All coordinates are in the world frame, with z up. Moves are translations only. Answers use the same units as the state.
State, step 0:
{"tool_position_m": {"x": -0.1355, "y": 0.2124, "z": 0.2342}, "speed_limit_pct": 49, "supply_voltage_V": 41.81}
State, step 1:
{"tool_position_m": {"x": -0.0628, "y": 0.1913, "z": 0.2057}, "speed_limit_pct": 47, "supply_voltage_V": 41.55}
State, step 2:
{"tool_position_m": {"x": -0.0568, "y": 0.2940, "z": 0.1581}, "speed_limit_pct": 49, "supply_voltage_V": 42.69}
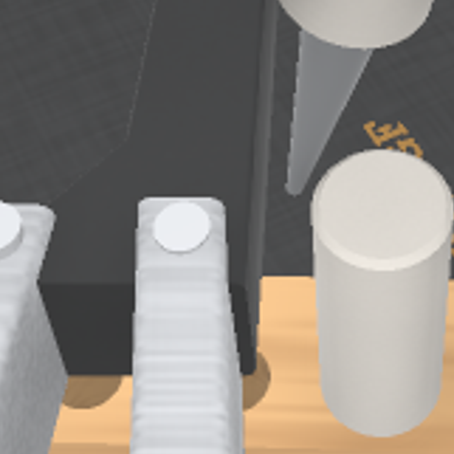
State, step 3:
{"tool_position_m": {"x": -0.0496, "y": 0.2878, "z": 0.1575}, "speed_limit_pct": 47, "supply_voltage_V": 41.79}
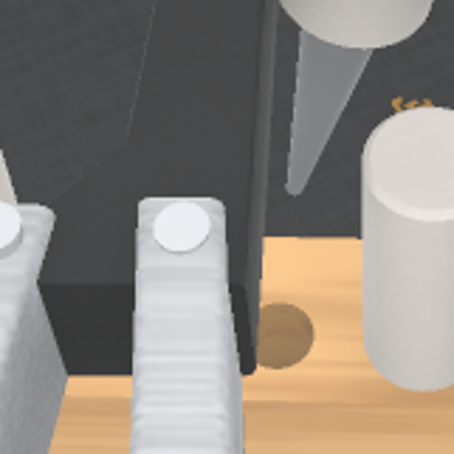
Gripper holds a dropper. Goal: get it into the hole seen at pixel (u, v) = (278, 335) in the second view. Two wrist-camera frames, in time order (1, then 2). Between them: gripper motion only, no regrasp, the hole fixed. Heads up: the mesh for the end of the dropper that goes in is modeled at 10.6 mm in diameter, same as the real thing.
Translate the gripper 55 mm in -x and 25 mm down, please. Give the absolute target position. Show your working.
Now at {"x": -0.0496, "y": 0.2878, "z": 0.1575}
Move by {"x": -0.0550, "y": 0.0000, "z": -0.0250}
x: -0.0496 - 0.0550 = -0.1046
y: 0.2878 + 0.0000 = 0.2878
z: 0.1575 - 0.0250 = 0.1325
Final answer: {"x": -0.1046, "y": 0.2878, "z": 0.1325}
